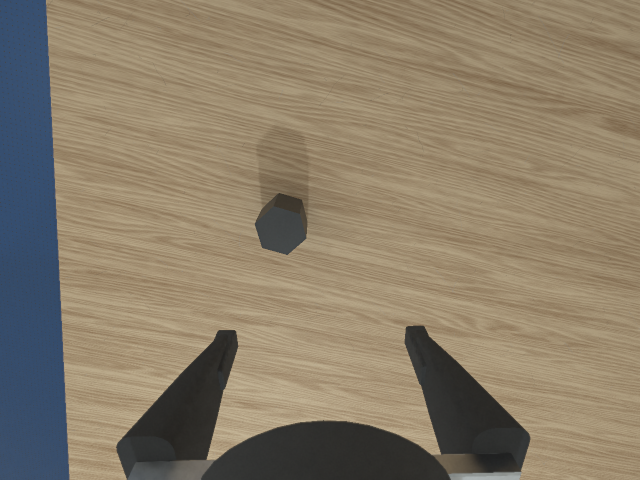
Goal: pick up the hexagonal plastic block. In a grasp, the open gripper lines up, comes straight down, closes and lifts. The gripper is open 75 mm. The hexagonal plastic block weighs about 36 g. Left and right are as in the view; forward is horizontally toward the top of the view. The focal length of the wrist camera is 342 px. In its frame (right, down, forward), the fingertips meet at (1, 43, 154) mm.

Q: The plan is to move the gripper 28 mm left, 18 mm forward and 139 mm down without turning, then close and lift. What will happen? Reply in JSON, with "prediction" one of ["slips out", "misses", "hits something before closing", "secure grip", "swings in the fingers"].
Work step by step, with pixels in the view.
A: Open fingertips: (237, 208) and (330, 206)
Their height above the table: 14 mm
Way in: clear.
The fingers overlap it by 24 mm from their tips.
Width at the pads: 34 mm
Once gripped, the pads press on it about 15° from head-on.
Weight: about 36 g
Center of mass: (282, 222), 12 mm horizontally from the middle of where it's gripped
The pads can hold that.
Answer: {"prediction": "secure grip"}

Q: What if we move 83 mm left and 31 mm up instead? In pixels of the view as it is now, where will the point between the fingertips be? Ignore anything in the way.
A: (94, 392)

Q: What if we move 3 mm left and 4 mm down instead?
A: (313, 331)

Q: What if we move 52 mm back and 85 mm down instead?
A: (319, 320)

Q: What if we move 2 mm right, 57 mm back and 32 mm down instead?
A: (323, 380)
